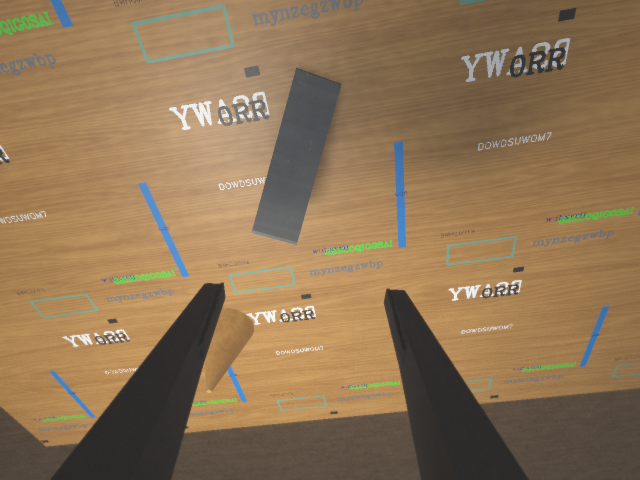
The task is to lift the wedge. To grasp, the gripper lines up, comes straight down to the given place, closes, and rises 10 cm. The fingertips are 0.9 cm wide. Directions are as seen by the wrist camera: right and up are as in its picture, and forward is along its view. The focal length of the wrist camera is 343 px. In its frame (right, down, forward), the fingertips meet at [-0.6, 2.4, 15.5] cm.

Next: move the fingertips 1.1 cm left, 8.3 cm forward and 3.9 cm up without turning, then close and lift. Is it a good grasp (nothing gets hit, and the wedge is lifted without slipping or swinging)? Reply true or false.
false
